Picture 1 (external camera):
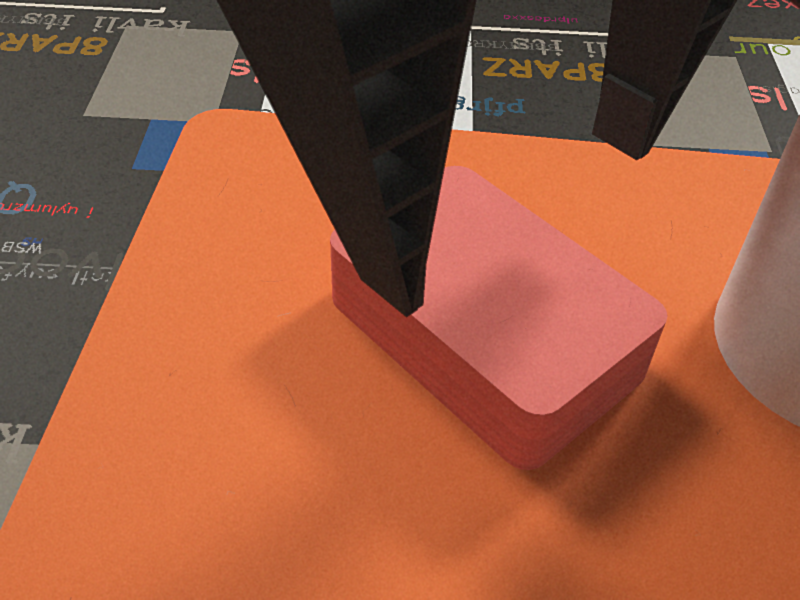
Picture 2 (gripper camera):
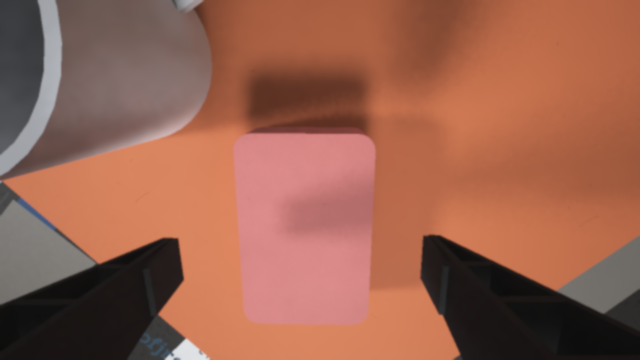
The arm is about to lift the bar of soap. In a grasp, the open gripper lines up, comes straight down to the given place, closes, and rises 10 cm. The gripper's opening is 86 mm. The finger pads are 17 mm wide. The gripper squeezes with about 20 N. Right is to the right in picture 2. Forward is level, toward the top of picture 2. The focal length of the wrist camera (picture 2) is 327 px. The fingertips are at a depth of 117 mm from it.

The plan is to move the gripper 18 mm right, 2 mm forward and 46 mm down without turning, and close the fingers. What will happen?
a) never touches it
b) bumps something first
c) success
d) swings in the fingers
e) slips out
b

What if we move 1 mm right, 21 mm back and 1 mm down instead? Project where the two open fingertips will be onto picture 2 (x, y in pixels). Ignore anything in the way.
(193, 307) and (419, 306)

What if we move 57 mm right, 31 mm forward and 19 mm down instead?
(339, 163) and (563, 160)
